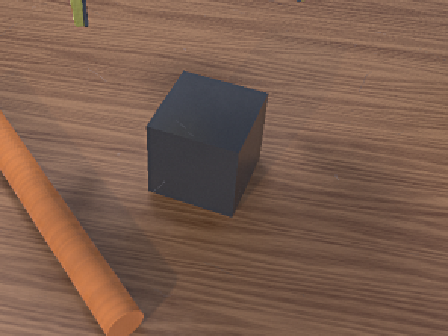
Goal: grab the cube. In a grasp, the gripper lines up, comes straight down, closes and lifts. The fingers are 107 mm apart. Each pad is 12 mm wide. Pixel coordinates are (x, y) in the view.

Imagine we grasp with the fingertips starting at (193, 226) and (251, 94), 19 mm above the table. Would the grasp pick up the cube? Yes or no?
Yes
